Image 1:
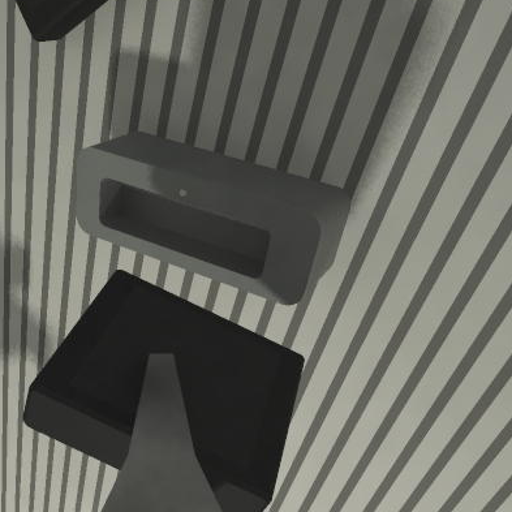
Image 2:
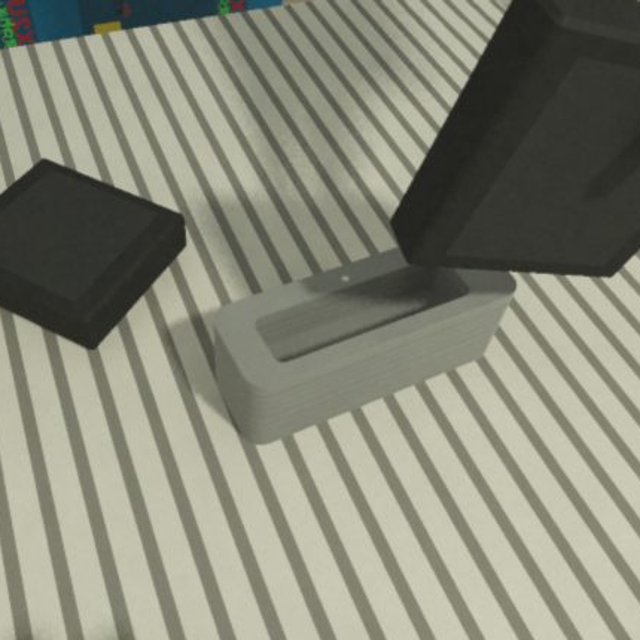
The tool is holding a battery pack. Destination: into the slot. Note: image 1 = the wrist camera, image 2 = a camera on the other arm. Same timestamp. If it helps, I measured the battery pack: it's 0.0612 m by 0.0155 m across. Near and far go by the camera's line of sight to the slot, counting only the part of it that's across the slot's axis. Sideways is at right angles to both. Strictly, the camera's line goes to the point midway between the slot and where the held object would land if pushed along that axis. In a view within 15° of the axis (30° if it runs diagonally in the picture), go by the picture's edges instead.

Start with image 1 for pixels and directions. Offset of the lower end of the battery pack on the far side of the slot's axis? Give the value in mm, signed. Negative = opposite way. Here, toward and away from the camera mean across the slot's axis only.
-3.6
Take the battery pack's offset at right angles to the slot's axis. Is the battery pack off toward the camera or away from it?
toward
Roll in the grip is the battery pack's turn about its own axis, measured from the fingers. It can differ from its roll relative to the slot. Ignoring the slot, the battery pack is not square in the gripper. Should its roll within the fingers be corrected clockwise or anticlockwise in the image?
Anticlockwise
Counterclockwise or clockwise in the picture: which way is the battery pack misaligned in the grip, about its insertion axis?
clockwise
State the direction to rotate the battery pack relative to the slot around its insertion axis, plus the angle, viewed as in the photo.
counterclockwise, 14°
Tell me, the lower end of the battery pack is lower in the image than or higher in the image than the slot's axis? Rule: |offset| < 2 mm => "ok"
Lower
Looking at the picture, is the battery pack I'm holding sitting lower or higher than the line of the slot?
lower
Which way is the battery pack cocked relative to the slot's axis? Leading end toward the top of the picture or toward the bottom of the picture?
Up
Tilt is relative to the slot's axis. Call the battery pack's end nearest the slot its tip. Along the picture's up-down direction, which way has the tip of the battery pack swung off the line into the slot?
Upward
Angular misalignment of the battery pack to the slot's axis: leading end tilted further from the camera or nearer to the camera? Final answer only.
Further
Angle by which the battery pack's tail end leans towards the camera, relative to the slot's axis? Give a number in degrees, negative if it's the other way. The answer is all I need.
5
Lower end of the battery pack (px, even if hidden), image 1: [203, 329]
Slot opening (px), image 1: [178, 226]
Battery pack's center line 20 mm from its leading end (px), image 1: [184, 369]
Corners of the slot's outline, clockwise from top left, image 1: [100, 175], [272, 230], [260, 281], [98, 224]
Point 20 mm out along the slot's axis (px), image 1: [146, 246]
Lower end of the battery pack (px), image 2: [503, 252]
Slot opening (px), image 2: [364, 306]
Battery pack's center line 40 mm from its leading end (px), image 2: [615, 106]
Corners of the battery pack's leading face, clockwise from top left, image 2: [390, 224], [585, 241], [607, 277], [407, 265]
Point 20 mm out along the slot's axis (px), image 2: [377, 253]
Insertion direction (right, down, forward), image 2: [-0.03, 0.55, 0.83]
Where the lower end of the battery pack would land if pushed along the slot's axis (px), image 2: [473, 319]
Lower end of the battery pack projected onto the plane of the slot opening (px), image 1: [238, 298]
